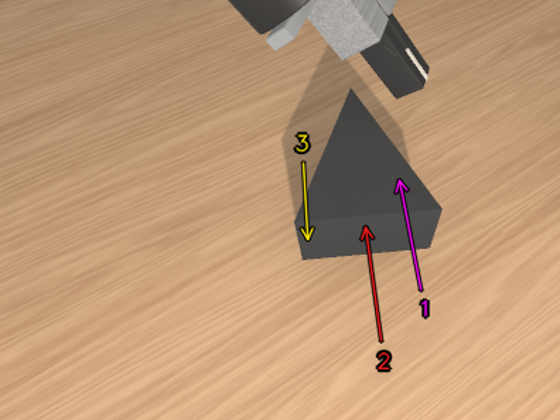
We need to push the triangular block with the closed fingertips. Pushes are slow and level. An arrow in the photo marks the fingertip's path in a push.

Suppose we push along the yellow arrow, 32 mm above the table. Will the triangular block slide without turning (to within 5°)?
No
